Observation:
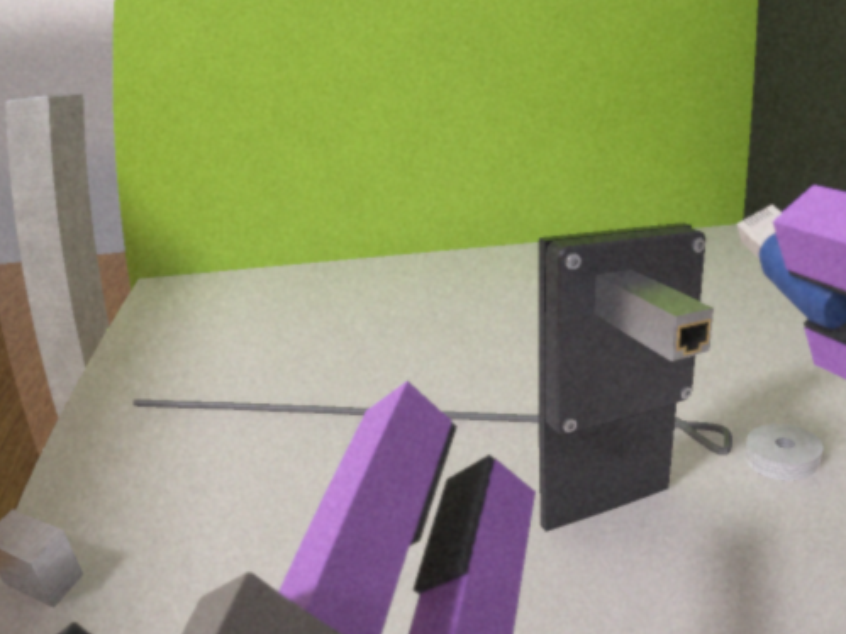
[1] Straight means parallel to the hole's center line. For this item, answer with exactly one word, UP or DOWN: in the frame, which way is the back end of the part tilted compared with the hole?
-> DOWN

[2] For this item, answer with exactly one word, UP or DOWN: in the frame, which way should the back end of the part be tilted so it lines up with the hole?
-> UP

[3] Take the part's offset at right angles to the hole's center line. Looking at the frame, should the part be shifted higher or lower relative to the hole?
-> Lower

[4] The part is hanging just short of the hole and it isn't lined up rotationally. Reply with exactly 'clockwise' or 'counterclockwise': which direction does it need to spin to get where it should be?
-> clockwise

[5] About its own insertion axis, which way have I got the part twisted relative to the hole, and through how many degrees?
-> Counterclockwise, through 30 degrees.

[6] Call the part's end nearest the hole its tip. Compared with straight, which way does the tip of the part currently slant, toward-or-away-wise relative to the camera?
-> Away from the camera

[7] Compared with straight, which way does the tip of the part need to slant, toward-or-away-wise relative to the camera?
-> Toward the camera

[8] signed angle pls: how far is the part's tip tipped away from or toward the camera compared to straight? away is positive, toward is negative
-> +5°

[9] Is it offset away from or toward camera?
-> Toward

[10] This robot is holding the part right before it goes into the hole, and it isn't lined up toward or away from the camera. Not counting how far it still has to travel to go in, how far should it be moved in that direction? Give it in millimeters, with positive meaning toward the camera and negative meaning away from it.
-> -22.3 mm

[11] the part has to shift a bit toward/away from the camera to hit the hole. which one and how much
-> away, 22.3 mm
